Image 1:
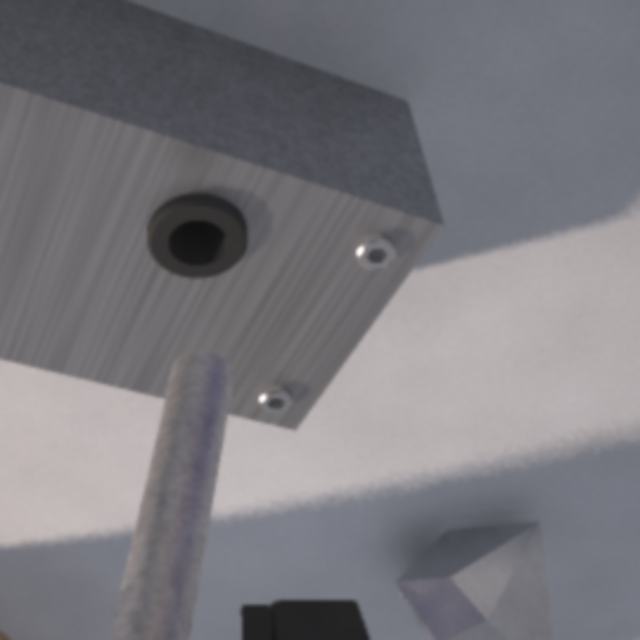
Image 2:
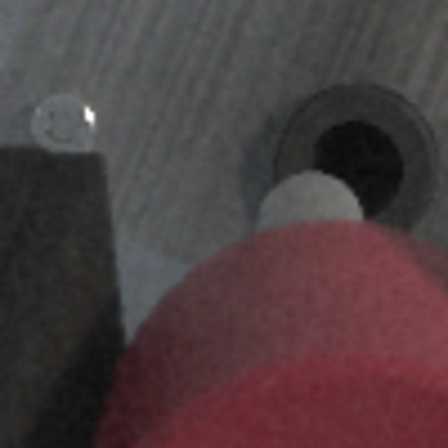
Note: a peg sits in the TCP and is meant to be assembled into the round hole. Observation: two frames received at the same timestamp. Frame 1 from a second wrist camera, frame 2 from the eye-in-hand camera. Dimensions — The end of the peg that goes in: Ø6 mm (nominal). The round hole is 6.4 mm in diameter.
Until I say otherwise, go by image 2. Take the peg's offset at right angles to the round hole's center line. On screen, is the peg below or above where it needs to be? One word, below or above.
above

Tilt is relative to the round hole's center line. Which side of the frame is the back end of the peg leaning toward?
Right

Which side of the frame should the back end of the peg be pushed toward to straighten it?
Left
